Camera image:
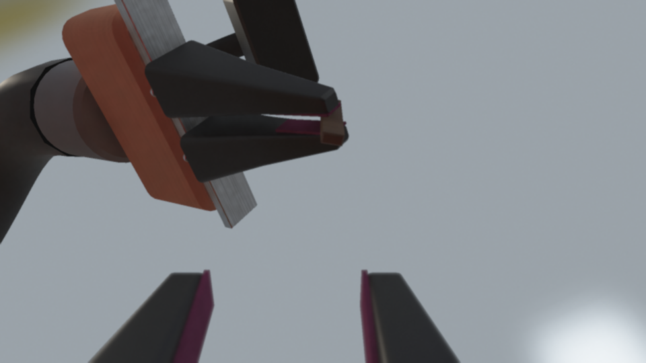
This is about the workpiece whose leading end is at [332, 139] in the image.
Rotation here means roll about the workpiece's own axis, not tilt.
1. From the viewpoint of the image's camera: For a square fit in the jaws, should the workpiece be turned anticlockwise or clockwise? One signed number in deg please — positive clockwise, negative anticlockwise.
-27
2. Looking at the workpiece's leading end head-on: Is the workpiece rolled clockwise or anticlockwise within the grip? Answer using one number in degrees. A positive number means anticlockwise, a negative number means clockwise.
-27
